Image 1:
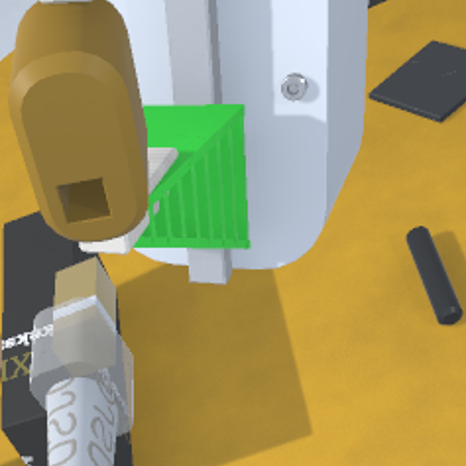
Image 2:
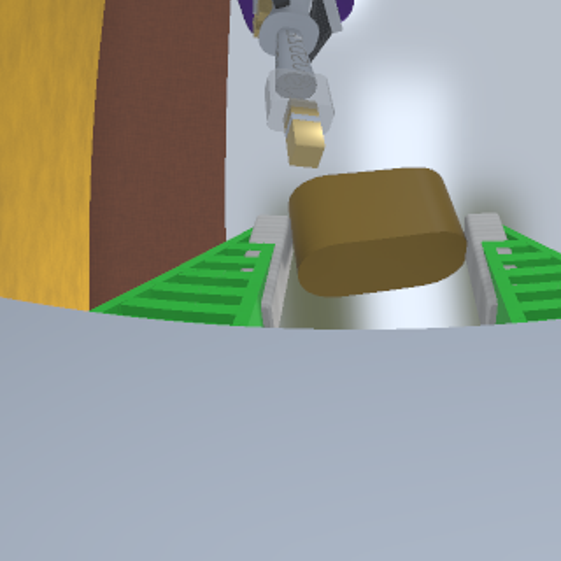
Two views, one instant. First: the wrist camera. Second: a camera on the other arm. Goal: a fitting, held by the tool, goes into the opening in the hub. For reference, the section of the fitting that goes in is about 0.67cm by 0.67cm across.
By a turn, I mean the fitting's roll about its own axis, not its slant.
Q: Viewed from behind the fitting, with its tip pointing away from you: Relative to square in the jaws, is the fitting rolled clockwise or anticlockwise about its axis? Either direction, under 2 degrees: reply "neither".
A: anticlockwise
